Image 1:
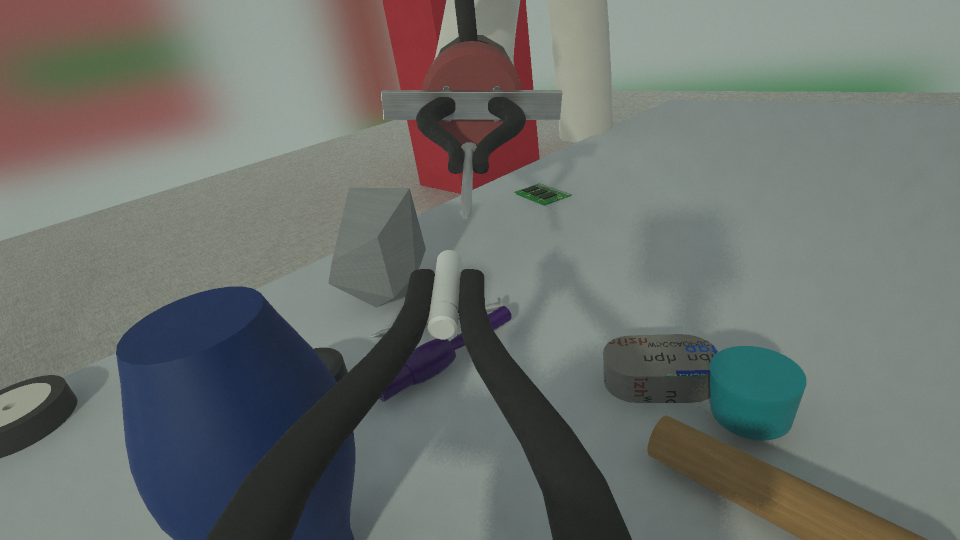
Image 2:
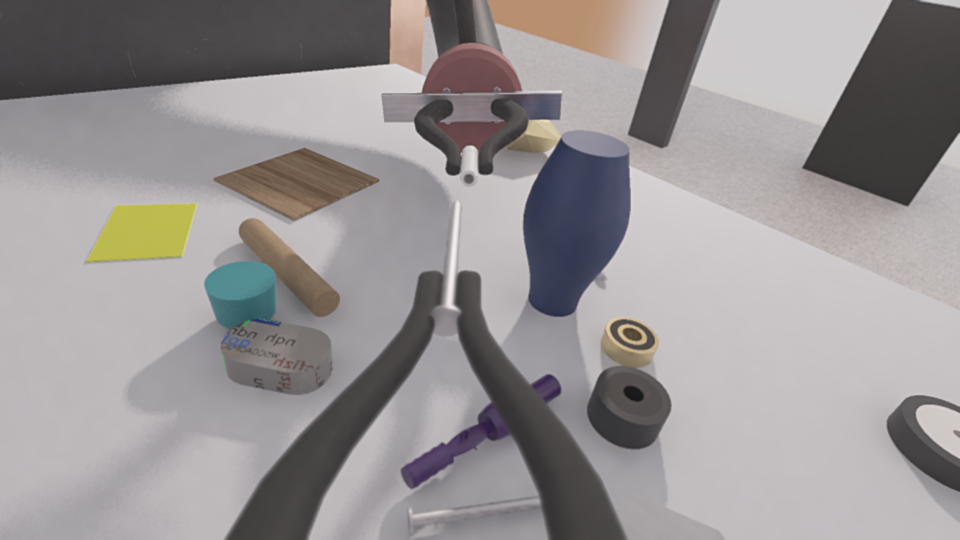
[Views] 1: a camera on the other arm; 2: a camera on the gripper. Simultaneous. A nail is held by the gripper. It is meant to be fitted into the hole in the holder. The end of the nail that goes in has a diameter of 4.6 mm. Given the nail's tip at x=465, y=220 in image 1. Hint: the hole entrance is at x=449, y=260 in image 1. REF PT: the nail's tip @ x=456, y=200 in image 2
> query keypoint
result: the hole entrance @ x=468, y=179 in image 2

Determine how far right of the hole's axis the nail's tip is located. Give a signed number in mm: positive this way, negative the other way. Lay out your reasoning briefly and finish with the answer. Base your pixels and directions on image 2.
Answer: Tip at x=456, y=200, hole at x=468, y=179
Gap along the axis ≈ 27.4 mm
Pushed straight in, it lands at x=459, y=176
Its miss has a component of 10.1 px left
Scale that way ≈ 2.19 px/mm
Offset = 10.1 / 2.19 = 4.6 mm
=> -4.6
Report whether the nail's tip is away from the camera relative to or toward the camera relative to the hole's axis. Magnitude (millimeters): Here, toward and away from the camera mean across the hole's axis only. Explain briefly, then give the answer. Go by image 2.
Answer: Image 2: tip at x=456, y=200, hole at x=468, y=179
Image 1: tip at x=465, y=220, hole at x=449, y=260
Let g be the gap along the axis, d the offset away from image 2's camera, and s the offset to the right in image 2
s ≈ -4.6 mm
In image 2 it looks 9.0 mm out along the axis: 0.36 g + 0.93 d + 0.03 s = 9.0
In image 1 it looks 15.6 mm out along the axis: 0.51 g - 0.84 d - 0.18 s = 15.6
Solving: g = 27.6 mm, d = -0.8 mm
=> 0.8 mm toward
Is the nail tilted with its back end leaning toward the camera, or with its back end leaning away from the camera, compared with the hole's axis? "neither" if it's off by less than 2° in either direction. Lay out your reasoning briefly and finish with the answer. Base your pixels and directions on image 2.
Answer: If it were straight, the nail would be seen about 24° from end-on
It's seen about 24° from end-on
Its back end leans 24 - 24 = 0°
=> neither
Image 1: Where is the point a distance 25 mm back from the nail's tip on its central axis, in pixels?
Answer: x=466, y=194
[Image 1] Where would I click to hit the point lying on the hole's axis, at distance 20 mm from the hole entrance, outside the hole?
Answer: x=452, y=232
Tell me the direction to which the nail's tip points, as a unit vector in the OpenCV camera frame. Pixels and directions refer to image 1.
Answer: [0.00, 0.52, -0.85]
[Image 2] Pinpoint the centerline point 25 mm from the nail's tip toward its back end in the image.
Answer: x=454, y=228
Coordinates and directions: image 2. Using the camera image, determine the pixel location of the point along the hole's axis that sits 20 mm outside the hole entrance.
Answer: x=468, y=196
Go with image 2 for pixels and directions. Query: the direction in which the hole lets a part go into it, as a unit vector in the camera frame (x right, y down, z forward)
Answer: [0.00, -0.52, 0.85]
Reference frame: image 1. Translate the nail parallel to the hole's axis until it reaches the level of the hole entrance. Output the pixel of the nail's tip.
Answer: x=462, y=256
